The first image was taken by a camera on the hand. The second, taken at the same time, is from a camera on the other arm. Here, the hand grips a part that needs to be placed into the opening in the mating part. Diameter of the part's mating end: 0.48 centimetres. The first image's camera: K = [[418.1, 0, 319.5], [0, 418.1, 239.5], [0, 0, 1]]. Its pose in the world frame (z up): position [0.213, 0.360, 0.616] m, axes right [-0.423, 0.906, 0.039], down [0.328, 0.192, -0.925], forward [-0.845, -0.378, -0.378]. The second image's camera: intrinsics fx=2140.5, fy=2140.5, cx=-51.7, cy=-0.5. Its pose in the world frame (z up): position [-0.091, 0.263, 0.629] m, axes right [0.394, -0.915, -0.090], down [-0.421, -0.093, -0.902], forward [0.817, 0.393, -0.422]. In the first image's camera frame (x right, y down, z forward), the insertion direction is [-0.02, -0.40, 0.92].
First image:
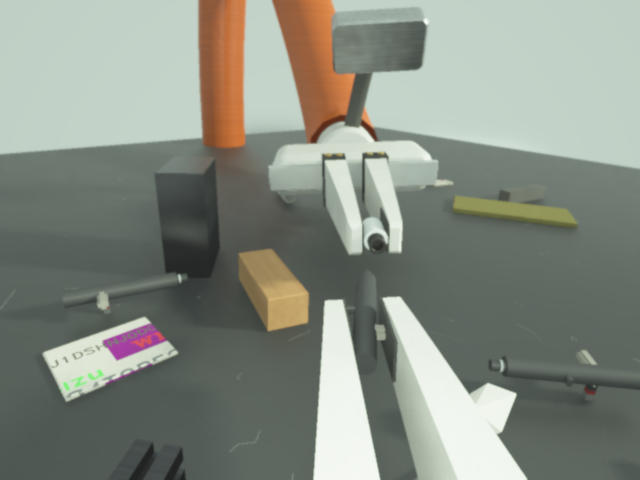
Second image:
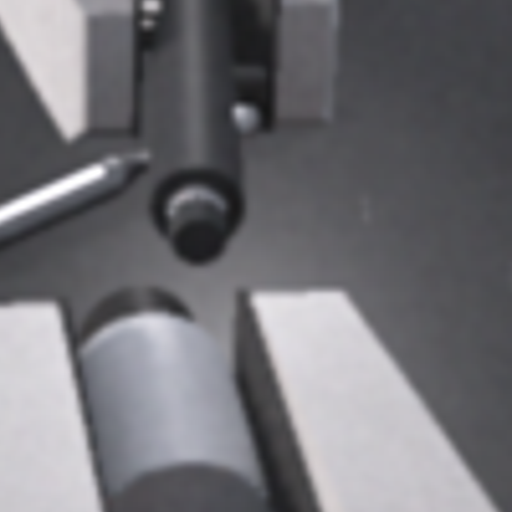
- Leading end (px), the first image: (366, 274)
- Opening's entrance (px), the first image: (377, 246)
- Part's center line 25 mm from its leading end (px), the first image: (365, 304)
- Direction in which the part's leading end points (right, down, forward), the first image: [0.12, -0.39, 0.91]
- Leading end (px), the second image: (198, 242)
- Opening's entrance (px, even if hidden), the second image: (137, 333)
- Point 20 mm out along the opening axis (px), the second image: (106, 202)
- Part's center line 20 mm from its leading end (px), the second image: (194, 130)
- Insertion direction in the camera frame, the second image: [0.05, 0.40, -0.91]
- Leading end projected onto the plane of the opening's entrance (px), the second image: (239, 376)
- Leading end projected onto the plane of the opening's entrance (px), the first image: (361, 254)
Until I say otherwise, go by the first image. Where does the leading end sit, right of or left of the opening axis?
Left
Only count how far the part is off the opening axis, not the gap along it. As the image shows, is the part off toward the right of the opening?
No
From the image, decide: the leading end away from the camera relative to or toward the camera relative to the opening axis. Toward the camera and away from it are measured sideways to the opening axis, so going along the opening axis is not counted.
Away
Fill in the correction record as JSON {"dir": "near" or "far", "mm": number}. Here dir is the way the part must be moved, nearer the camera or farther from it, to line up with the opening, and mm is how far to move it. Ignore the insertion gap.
{"dir": "near", "mm": 1.9}
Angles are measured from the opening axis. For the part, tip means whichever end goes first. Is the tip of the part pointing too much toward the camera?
No
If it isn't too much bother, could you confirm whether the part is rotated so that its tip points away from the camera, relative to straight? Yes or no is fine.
Yes
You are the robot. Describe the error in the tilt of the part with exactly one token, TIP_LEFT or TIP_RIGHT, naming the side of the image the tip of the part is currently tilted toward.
TIP_RIGHT
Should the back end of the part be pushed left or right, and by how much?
Right, 7°
